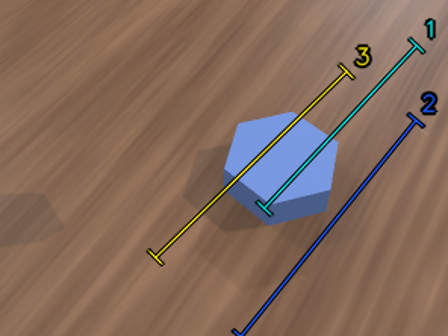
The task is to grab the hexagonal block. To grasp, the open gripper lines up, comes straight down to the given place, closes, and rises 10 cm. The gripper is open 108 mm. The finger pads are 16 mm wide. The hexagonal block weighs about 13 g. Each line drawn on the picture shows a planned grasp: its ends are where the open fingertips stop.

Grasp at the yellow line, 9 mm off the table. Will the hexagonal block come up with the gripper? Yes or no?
Yes
